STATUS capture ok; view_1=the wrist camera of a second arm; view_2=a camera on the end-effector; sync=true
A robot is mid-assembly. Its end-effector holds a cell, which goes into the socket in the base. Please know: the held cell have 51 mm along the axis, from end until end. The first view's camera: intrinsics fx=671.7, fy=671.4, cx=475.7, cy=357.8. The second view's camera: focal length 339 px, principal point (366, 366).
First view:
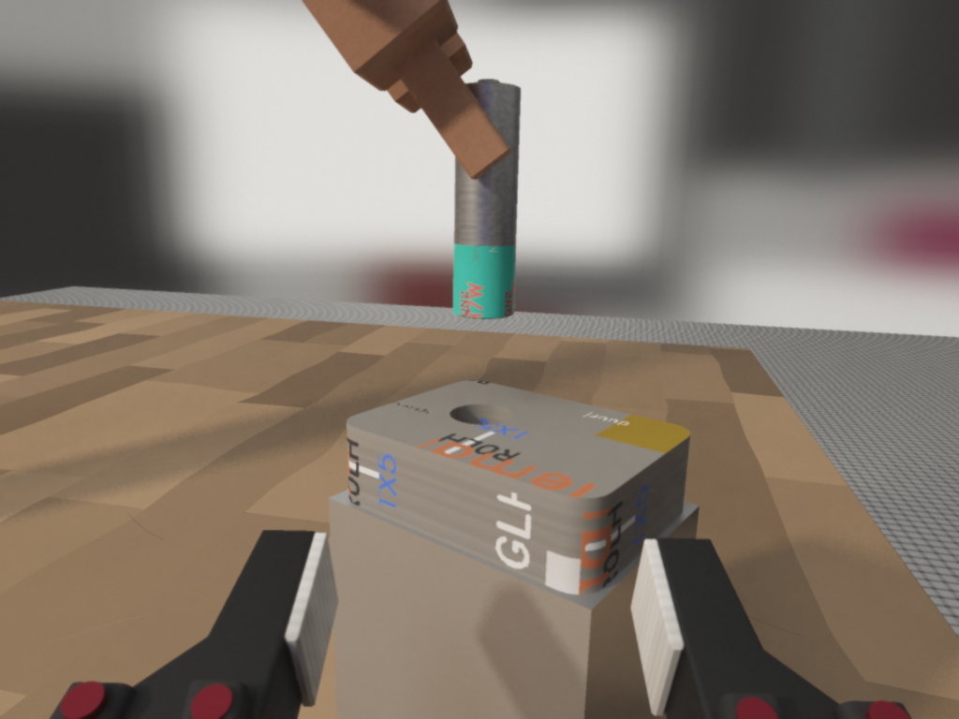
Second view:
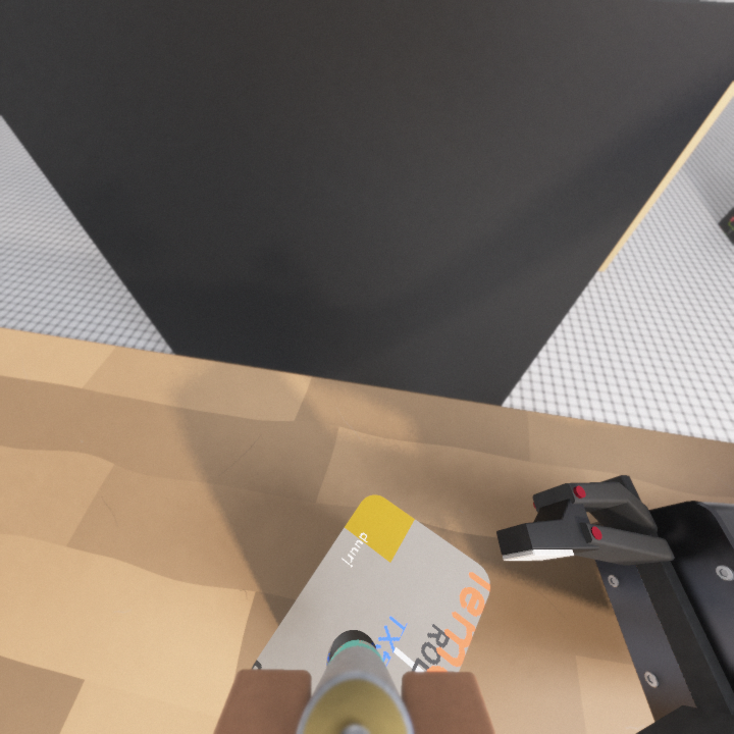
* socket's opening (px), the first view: (482, 414)
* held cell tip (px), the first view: (483, 314)
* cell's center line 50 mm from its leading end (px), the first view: (488, 86)
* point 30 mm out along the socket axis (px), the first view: (484, 292)
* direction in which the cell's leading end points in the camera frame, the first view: [-0.02, 0.97, 0.24]
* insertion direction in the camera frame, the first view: [-0.02, 0.97, 0.24]
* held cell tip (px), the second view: (356, 678)
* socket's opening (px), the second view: (352, 663)
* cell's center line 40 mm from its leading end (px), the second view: (355, 728)
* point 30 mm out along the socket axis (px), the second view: (351, 682)
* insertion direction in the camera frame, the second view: [-0.02, 0.58, 0.82]
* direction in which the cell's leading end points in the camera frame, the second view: [-0.02, 0.58, 0.82]
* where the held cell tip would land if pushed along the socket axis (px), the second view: (357, 663)
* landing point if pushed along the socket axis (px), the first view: (481, 415)
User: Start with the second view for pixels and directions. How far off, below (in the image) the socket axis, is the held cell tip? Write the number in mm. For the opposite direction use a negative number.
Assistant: 0.1
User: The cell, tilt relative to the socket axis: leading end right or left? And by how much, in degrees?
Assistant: 0 degrees
